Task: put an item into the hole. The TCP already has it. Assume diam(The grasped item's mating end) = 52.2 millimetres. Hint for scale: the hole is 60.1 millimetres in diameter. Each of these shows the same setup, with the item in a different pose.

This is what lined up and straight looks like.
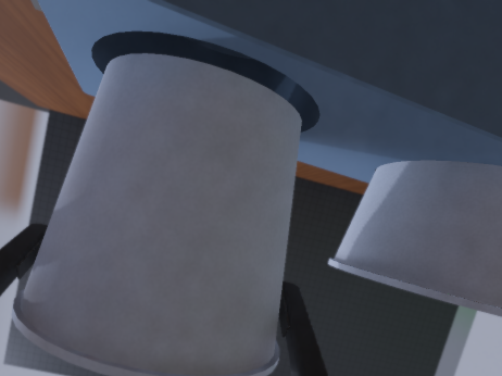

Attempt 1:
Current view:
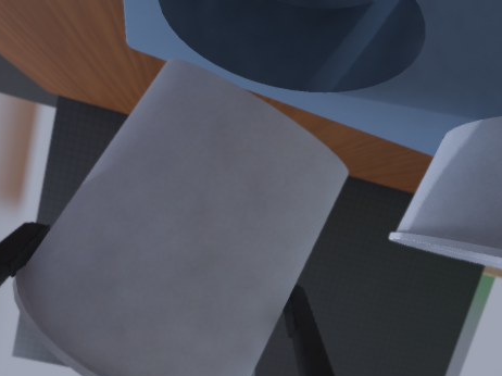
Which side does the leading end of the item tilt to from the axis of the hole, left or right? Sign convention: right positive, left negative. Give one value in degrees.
17
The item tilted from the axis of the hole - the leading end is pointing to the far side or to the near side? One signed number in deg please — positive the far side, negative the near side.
-6
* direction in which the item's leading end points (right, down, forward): [0.51, -0.83, -0.24]

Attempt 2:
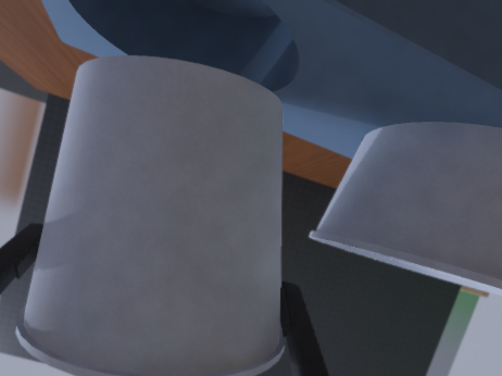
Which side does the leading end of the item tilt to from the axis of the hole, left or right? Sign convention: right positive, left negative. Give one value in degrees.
-10
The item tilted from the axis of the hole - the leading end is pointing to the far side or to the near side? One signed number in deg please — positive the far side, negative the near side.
-1
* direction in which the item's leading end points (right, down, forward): [0.13, -0.98, -0.17]

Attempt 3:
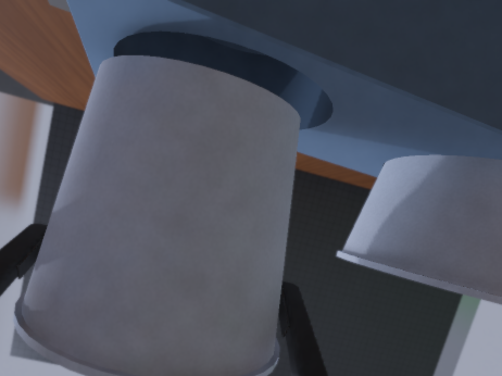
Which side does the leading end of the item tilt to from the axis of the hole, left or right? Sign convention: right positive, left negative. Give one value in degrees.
-1
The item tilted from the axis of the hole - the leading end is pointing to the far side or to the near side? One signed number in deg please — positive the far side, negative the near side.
-2
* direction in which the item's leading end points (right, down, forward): [0.23, -0.96, -0.17]

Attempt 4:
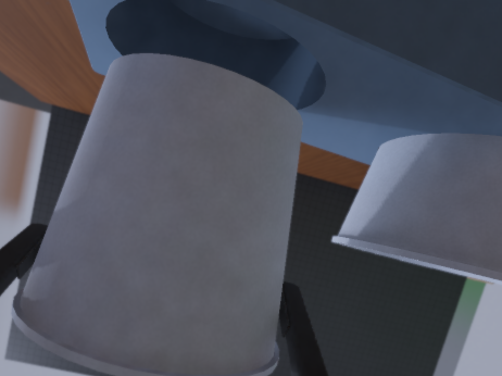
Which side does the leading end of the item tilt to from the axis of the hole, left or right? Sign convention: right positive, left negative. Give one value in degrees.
0
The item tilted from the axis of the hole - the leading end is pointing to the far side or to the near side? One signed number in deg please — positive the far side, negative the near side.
0
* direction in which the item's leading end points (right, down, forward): [0.25, -0.96, -0.11]
